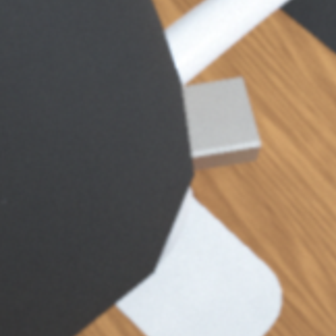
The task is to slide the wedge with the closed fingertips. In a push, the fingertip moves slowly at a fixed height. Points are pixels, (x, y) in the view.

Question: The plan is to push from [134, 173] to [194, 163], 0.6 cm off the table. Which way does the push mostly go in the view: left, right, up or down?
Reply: right

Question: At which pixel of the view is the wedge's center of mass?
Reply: [207, 132]

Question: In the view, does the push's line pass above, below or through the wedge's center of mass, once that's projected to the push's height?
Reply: Below it

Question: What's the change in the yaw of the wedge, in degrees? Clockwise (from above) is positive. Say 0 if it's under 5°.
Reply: -34
